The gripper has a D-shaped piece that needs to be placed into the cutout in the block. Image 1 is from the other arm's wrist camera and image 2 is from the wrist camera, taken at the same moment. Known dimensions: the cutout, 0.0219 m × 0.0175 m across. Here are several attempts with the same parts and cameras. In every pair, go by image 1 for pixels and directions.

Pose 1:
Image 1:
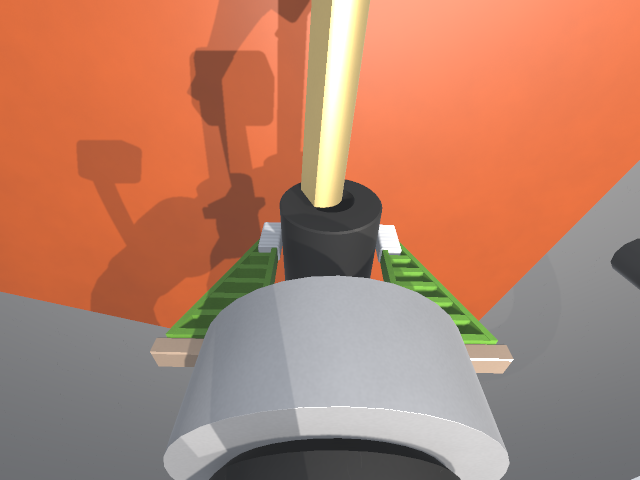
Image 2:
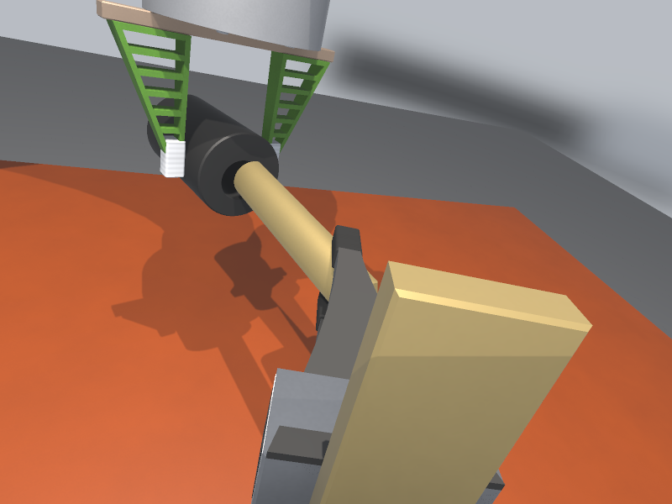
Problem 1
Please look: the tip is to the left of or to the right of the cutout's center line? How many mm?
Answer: left, 5.2 mm
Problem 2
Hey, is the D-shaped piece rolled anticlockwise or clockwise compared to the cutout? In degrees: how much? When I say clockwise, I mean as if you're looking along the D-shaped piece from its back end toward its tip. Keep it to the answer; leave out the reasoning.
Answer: anticlockwise, 23 deg

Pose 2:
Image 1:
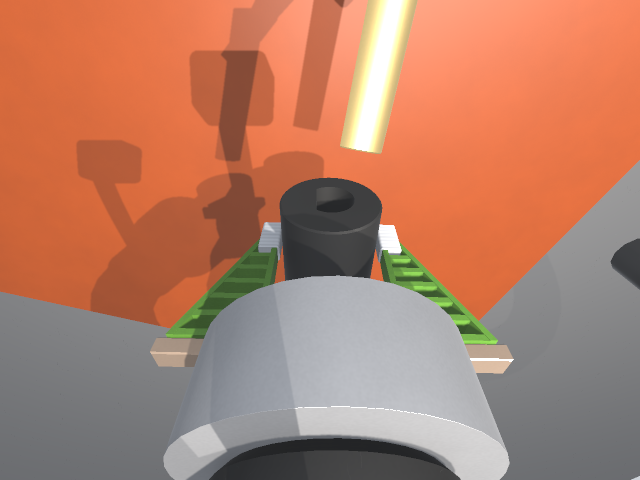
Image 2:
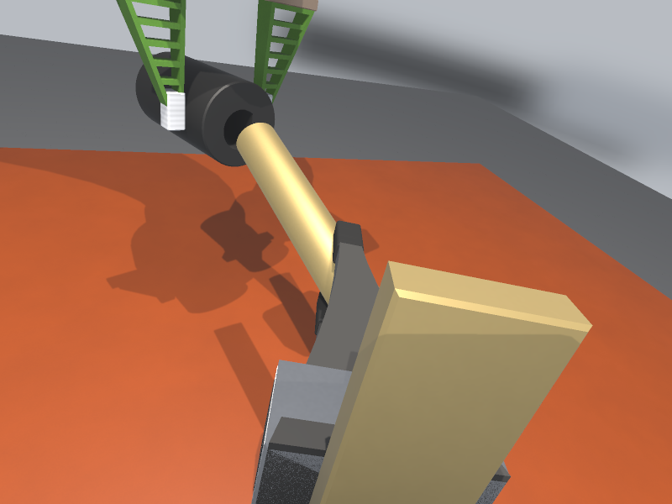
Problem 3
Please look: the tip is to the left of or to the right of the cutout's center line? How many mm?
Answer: right, 9.0 mm
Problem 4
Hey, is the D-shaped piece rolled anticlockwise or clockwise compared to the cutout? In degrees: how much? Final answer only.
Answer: clockwise, 10 deg

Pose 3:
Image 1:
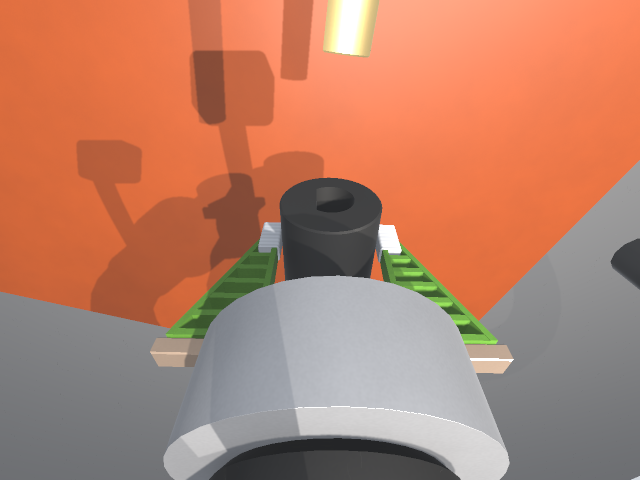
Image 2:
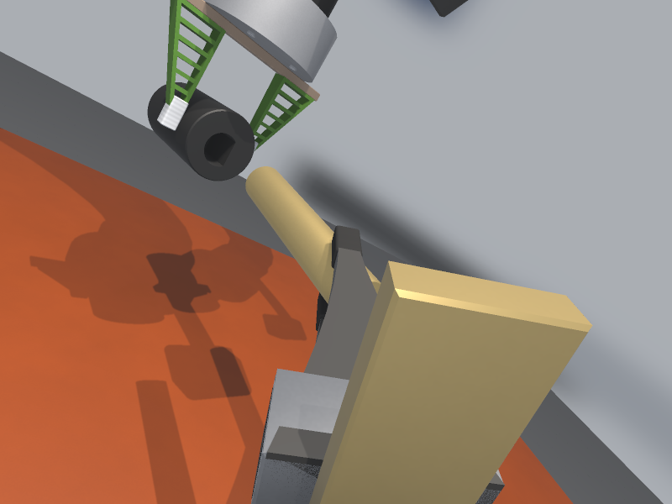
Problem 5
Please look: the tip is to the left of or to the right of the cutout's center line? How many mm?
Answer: right, 0.7 mm
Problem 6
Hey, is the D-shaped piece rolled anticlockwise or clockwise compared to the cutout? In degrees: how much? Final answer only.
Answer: clockwise, 1 deg
